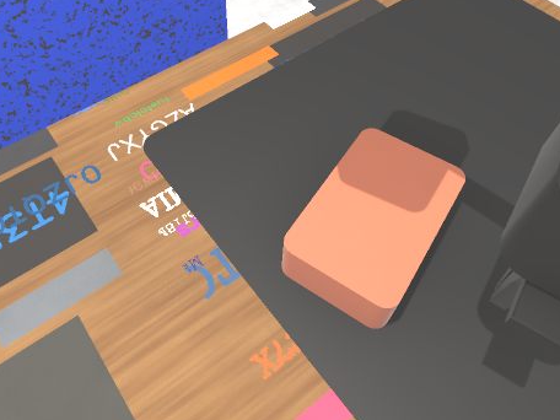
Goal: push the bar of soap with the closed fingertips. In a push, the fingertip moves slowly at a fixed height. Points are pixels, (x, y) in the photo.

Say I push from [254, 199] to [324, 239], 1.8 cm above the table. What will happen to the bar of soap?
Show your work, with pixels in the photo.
In the photo, it goes mostly right.
The center of mass is at [373, 221]. Projected to the push's height, it's at [375, 215].
The push's line passes below the center of mass.
Pushing right, below the center of mass, turns it counterclockwise.
Answer: It slides, and turns counterclockwise by about 15° (seen from above).
